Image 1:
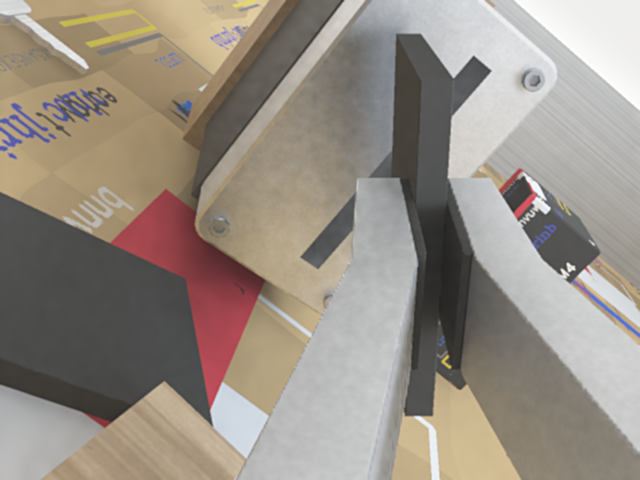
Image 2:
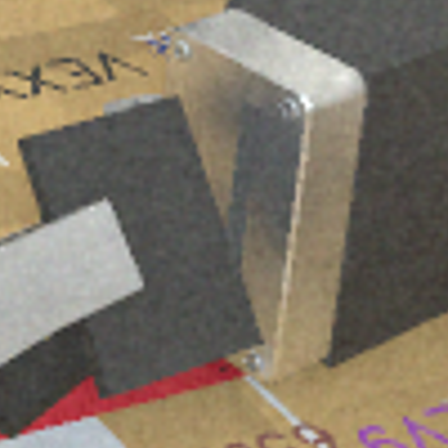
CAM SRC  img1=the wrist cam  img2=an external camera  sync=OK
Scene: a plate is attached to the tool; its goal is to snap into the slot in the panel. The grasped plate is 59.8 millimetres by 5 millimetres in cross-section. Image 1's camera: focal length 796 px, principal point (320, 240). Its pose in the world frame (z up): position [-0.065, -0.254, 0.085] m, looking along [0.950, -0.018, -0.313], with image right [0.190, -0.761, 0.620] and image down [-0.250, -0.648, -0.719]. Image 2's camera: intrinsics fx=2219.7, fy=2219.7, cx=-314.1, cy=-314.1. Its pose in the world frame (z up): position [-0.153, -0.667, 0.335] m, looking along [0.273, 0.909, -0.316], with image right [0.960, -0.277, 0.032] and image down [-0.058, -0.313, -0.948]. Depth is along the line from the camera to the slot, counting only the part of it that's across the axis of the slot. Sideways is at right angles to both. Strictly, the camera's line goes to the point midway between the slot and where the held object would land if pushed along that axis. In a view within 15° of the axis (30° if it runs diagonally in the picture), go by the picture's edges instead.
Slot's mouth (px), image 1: (391, 168)
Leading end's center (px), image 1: (402, 175)
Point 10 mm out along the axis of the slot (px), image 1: (398, 185)
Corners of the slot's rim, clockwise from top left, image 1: (473, 55), (492, 70), (318, 269), (299, 257)
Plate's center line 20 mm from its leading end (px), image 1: (411, 207)
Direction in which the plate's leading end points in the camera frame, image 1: [0.01, -0.39, 0.92]
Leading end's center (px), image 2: (215, 218)
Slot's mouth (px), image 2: (237, 216)
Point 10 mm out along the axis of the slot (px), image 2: (208, 228)
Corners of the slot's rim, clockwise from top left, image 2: (243, 99), (261, 109), (232, 329), (215, 318)
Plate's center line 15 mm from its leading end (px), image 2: (166, 233)
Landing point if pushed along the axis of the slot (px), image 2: (238, 208)
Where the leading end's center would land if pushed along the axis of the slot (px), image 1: (397, 161)

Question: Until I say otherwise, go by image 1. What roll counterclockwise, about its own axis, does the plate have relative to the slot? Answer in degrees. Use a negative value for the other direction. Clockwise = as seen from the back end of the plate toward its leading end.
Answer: 38.5

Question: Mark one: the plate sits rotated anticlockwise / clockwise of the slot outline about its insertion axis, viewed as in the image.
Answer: anticlockwise

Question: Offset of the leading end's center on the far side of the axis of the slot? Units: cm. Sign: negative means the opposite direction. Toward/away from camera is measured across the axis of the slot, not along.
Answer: -0.10

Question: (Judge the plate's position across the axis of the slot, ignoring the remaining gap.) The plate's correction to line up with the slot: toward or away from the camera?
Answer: Away

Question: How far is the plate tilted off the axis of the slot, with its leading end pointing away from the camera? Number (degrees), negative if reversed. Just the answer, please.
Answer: 4.7

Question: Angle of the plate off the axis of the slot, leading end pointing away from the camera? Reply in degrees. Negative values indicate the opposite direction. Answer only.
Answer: 4.7

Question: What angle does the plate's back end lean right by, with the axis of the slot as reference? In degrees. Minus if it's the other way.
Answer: -2.3

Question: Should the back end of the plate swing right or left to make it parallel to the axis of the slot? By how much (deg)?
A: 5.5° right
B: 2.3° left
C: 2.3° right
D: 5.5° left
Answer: C

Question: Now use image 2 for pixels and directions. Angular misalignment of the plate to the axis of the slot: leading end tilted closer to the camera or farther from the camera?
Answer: Closer

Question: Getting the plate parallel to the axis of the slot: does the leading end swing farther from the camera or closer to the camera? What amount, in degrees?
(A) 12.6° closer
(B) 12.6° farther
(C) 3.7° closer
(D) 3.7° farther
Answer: D
